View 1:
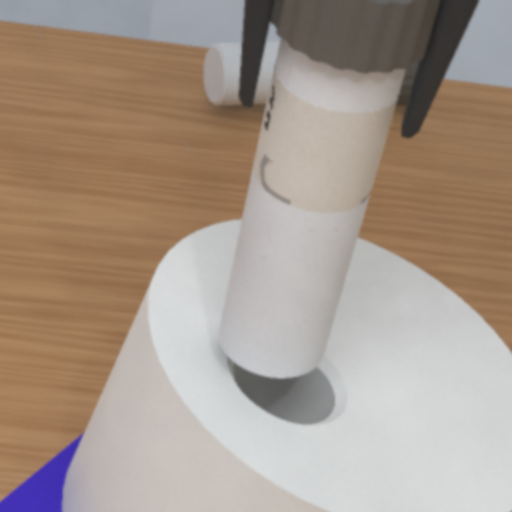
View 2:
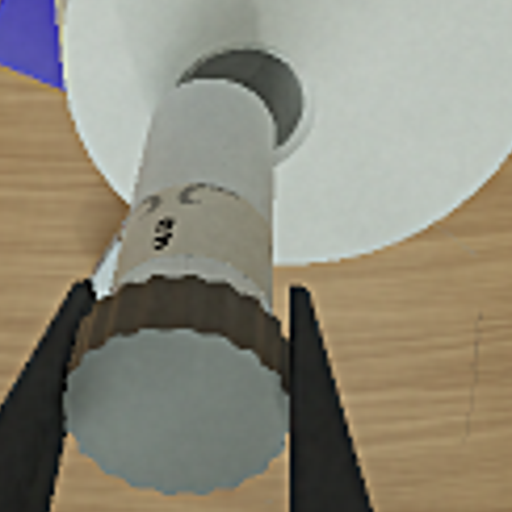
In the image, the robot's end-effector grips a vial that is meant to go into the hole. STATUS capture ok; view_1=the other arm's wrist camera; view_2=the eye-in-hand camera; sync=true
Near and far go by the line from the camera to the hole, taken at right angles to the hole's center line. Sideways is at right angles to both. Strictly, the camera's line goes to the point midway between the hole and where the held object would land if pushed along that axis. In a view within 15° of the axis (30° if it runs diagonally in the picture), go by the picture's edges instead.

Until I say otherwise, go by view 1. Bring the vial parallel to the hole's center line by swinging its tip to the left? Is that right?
yes
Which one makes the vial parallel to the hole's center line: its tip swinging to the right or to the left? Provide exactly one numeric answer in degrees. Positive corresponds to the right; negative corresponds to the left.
-11
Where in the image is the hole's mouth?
[288, 377]
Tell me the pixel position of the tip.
[270, 344]
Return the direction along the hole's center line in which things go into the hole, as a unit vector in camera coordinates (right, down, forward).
[-0.35, 0.60, 0.72]
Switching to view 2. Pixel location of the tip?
[212, 131]
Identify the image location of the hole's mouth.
[243, 110]
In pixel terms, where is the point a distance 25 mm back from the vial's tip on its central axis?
[204, 196]
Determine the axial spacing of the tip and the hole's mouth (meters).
0.007
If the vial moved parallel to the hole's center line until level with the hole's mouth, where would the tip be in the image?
[206, 116]
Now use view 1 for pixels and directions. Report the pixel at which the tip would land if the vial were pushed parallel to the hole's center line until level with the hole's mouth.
[257, 368]
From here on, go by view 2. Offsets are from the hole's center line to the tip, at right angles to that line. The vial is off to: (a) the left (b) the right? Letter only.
a
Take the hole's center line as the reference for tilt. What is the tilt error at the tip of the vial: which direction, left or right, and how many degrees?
Right, 12°
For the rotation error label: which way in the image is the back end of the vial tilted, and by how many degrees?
Left, 12°
